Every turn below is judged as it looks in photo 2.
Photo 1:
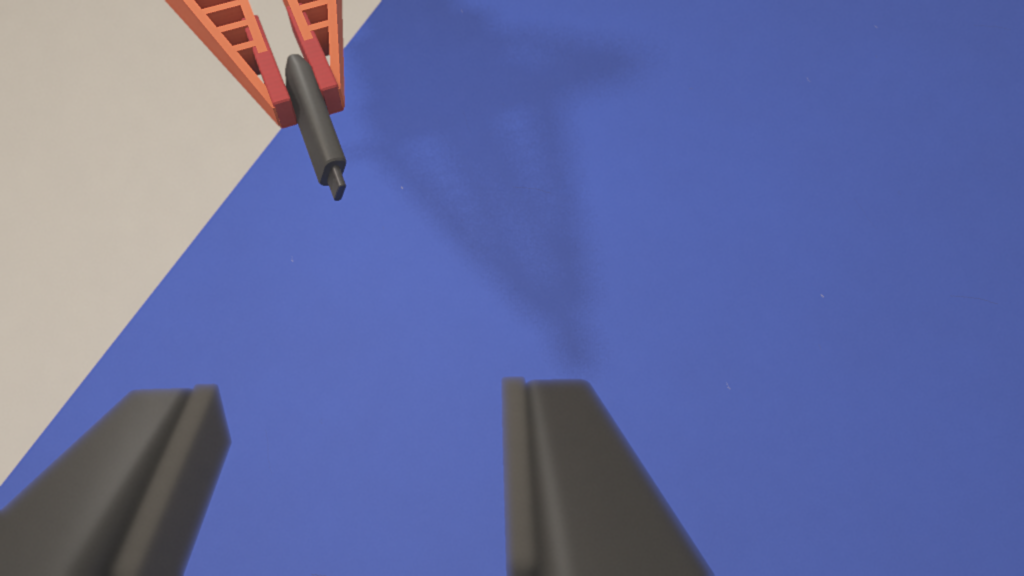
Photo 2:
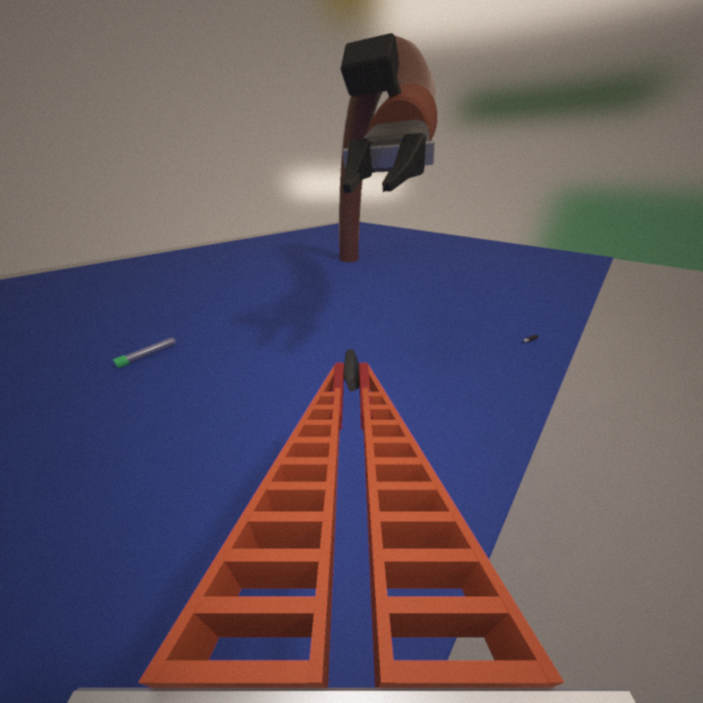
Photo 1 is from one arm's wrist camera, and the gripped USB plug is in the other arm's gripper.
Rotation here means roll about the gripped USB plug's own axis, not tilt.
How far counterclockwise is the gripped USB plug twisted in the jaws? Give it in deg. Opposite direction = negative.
19
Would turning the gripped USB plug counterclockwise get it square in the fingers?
No
